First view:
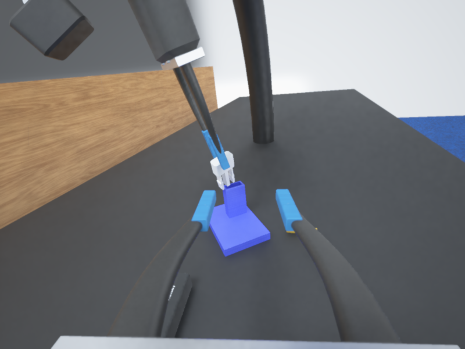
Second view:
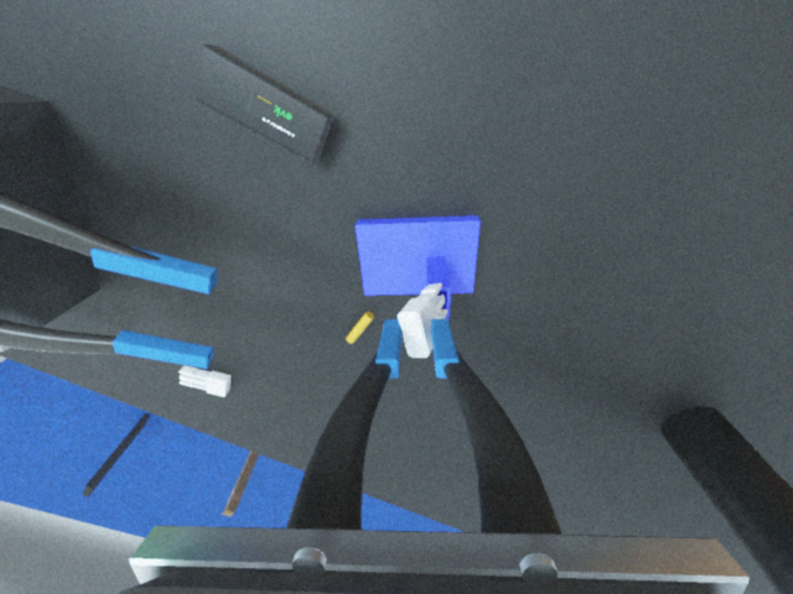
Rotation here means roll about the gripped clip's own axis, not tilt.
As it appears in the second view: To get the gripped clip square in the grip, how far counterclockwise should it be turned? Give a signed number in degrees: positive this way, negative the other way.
-13.1

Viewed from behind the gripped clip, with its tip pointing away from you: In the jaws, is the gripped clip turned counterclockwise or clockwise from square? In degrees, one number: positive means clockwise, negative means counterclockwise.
-13.1

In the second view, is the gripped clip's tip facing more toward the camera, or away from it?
Away
